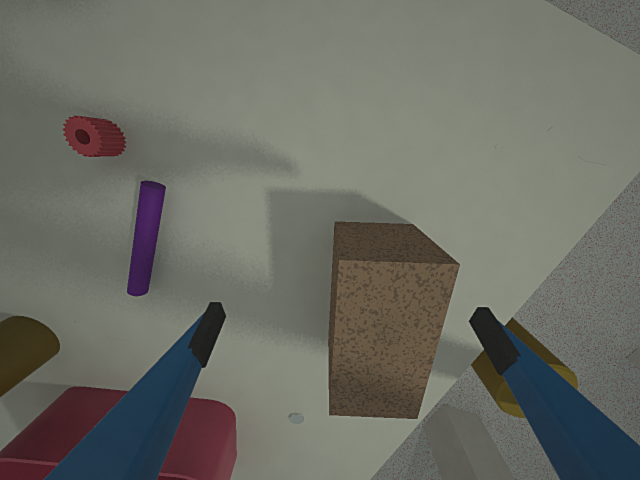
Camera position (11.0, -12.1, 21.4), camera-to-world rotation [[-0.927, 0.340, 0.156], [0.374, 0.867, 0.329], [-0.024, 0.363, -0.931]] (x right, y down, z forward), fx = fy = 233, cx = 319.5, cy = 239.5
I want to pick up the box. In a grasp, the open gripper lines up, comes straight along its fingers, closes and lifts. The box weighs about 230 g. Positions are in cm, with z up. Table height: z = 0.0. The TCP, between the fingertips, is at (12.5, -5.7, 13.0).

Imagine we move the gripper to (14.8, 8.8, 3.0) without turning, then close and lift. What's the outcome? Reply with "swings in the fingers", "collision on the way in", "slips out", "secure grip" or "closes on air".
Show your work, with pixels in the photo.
Open fingertips: (314, 360) and (416, 362)
Their height above the table: 3.0 cm
Way in: clear.
The fingers overlap it by 3.0 cm from their tips.
Width at the pads: 7.4 cm
Once gripped, the pads press on it head-on.
Weight: about 230 g
Center of mass: (373, 314)
The pads can hold that.
Answer: secure grip

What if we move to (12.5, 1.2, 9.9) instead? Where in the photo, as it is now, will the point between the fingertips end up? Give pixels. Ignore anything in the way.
(378, 360)

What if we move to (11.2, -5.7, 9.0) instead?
(362, 260)
